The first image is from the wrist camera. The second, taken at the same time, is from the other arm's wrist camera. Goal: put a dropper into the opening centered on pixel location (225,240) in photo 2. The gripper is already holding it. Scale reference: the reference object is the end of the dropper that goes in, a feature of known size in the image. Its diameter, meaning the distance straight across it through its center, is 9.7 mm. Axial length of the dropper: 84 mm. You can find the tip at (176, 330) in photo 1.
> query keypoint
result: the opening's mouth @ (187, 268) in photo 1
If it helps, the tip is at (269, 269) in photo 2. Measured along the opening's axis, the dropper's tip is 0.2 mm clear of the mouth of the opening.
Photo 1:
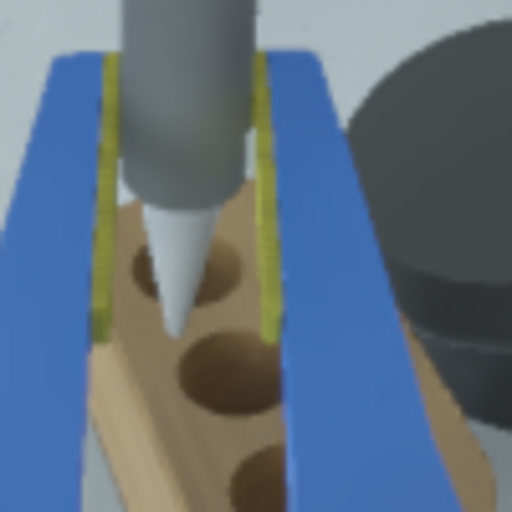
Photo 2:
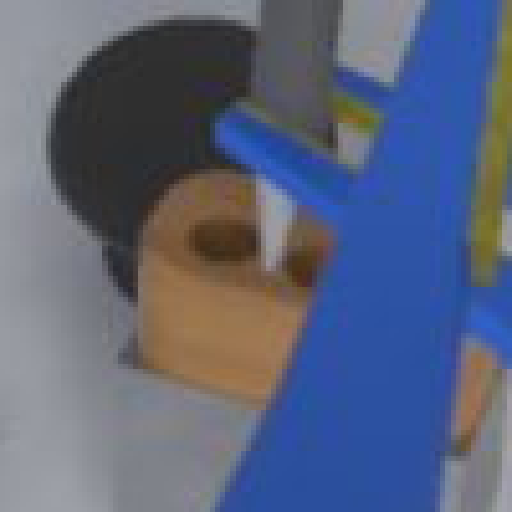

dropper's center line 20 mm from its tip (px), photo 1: (182, 201)
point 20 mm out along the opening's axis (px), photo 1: (187, 136)
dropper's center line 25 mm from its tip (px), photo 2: (283, 152)
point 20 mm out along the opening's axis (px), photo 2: (230, 149)
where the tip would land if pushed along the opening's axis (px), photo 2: (269, 269)
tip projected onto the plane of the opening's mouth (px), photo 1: (176, 332)

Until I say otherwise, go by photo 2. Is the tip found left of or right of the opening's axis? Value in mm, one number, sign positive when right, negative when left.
8

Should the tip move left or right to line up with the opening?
left

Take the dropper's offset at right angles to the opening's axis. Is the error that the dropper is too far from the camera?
No

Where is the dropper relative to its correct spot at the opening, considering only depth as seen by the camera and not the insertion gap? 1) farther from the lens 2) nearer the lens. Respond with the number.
2
